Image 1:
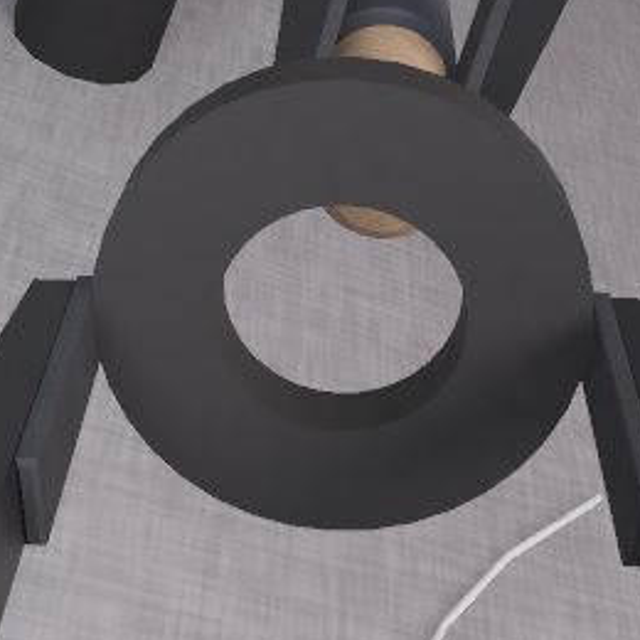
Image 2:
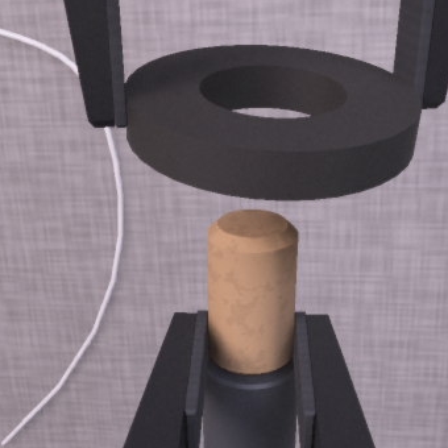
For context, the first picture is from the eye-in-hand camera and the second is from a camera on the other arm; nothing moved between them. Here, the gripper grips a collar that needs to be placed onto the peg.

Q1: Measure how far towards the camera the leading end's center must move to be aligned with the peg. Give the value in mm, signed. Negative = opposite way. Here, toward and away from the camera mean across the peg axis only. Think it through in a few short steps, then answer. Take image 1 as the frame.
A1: Image 1: leading end at x=343, y=288, peg at x=385, y=182
Image 2: leading end at x=270, y=134, peg at x=252, y=222
Let g be the gap along the axis, d the offset away from image 1's camera, and s the offset to the right in image 1
s ≈ -4.2 mm
In image 1 it looks 10.4 mm out along the axis: 0.46 g + 0.89 d + 0.03 s = 10.4
In image 2 it looks 14.8 mm out along the axis: 0.92 g + 0.39 d - 0.11 s = 14.8
Solving: g = 13.5 mm, d = 4.8 mm
Answer: 4.8
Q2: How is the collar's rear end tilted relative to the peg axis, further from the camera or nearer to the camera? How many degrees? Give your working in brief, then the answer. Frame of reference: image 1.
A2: If it were straight, the collar would be seen about 31° from end-on
It's seen about 25° from end-on
Its rear end leans 31 - 25 = 6° nearer to the camera, so its leading end points further from the camera
Answer: Nearer, 6°
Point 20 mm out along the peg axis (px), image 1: x=386, y=280
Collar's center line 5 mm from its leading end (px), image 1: x=341, y=310
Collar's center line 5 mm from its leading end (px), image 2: x=272, y=105
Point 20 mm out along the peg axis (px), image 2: x=254, y=105
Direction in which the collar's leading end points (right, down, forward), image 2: [-0.05, 0.82, 0.57]
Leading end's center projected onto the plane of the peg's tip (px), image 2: x=268, y=209
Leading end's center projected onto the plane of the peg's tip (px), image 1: x=345, y=222
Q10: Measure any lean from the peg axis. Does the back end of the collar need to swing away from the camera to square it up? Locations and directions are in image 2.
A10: Yes
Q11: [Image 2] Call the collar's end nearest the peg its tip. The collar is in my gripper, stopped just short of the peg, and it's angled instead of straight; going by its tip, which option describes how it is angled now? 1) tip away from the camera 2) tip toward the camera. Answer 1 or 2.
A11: 1
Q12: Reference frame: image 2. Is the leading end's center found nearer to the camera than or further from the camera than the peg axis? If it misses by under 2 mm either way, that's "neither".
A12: Further
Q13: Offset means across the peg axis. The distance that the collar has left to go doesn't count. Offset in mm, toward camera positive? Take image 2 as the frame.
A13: -5.9 mm
